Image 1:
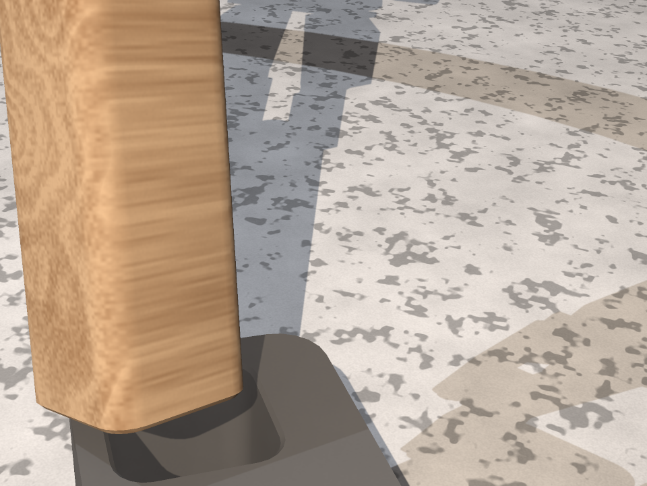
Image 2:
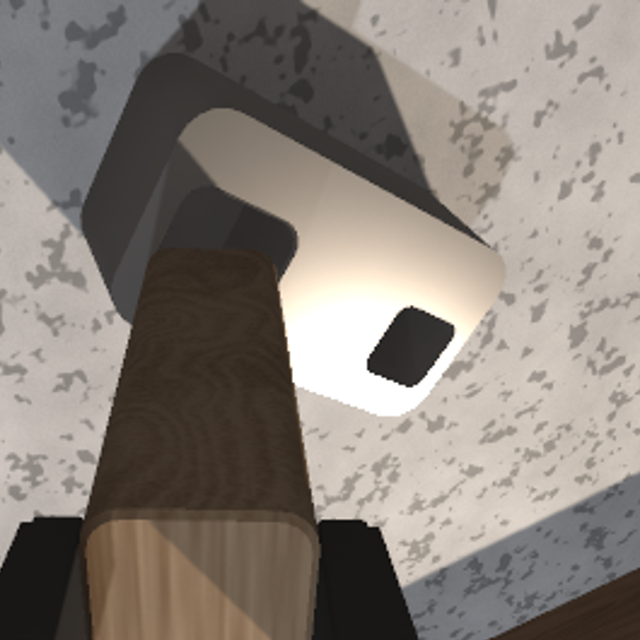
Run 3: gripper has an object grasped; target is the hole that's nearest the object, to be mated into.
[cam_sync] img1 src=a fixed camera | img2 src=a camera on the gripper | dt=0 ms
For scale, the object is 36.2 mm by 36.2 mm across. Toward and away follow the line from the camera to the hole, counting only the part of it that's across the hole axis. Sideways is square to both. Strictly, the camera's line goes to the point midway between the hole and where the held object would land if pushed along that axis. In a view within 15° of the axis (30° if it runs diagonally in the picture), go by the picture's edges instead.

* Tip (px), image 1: x=140, y=398
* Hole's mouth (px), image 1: x=188, y=415
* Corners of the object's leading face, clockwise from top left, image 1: x=32, y=403, x=157, y=366, x=248, y=393, x=120, y=438
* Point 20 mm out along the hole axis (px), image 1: x=187, y=343
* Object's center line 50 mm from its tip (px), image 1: x=122, y=172
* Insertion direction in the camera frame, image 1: [-0.05, 0.88, 0.48]
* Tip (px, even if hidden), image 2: x=211, y=312
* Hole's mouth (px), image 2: x=220, y=267
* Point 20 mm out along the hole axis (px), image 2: x=241, y=300
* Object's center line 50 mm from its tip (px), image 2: x=208, y=381
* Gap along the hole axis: 7.4 mm
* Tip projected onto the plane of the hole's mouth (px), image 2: x=204, y=300
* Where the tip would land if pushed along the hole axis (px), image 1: x=142, y=424

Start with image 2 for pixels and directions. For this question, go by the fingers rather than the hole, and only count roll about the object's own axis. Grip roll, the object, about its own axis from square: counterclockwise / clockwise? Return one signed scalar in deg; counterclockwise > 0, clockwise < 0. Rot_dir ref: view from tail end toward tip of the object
0

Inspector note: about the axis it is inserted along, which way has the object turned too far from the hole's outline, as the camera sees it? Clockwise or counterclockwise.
counterclockwise

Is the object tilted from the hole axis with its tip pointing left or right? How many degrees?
Right, 10°

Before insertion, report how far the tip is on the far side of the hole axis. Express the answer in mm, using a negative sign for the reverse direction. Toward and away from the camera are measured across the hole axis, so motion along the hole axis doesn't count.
6.0

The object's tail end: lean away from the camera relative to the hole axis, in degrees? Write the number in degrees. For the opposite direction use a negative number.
-17

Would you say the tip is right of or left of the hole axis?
Left

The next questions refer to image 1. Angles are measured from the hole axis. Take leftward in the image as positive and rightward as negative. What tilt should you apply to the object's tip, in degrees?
2°

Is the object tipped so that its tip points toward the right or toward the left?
Its tip points toward the right.
